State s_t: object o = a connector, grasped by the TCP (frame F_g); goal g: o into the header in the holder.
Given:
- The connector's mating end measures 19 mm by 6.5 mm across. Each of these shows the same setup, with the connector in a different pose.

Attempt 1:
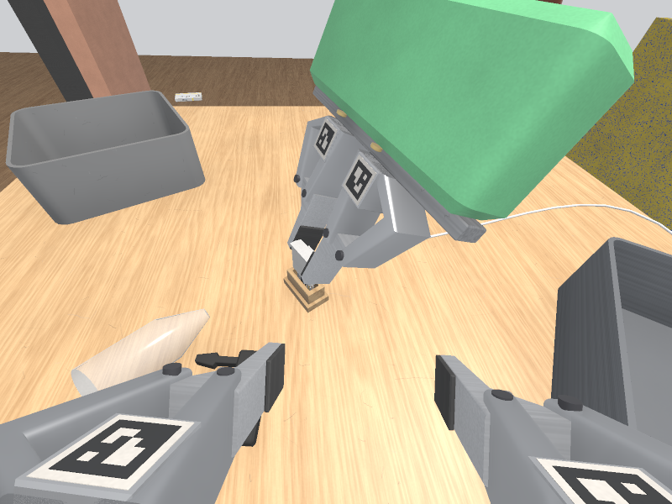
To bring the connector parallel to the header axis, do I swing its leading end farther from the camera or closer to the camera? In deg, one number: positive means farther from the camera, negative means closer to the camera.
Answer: 0
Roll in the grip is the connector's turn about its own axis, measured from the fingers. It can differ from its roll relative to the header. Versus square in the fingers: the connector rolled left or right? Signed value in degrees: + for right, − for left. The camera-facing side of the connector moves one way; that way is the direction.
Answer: 15

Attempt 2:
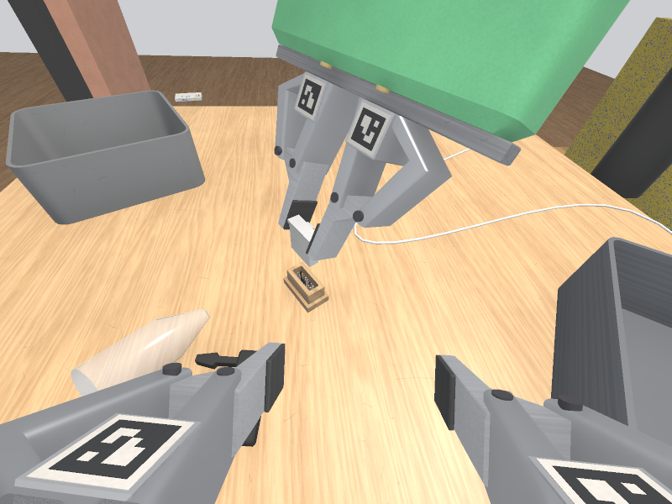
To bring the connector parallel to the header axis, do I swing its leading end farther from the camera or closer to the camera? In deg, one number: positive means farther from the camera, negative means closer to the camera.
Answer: 0
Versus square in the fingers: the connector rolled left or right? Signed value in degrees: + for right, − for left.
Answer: 0

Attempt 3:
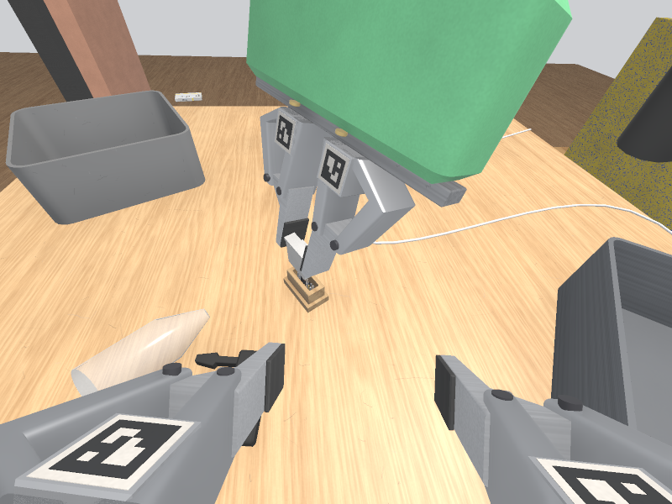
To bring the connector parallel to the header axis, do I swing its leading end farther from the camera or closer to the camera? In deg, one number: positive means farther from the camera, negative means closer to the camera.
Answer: -1
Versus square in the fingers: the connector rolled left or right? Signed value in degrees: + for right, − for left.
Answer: 0
